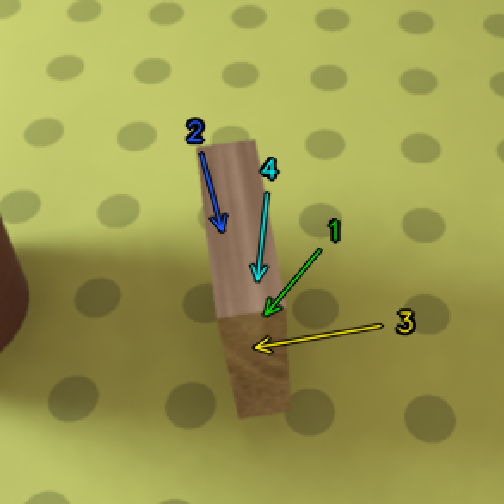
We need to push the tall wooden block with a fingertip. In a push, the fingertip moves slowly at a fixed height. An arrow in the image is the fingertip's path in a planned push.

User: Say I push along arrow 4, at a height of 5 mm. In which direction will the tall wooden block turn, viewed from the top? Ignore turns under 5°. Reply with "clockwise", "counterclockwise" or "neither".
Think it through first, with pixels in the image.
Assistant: The push goes from (267, 193) to (257, 279).
In the image, it goes mostly down.
The center of mass is at (246, 288). Projected to the push's height, it's at (252, 333).
The push's line passes through the center of mass.
Pushing down, through the center of mass, slides it with almost no turn.
Answer: neither
